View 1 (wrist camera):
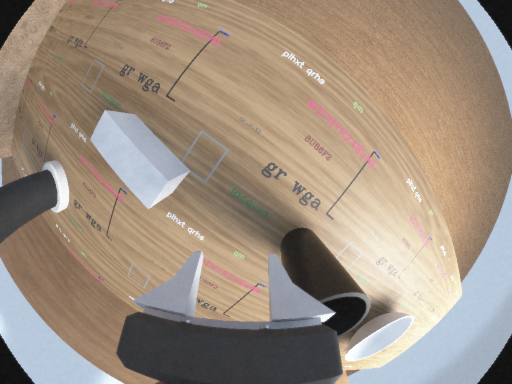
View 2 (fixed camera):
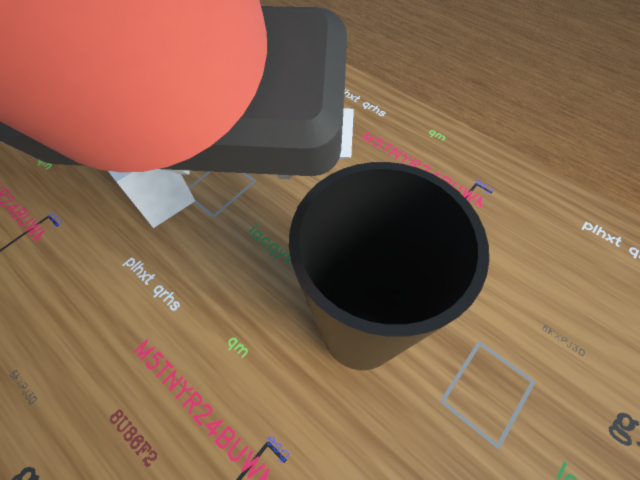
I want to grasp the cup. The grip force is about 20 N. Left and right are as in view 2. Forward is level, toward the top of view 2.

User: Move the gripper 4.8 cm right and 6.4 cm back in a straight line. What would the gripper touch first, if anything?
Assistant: The cup
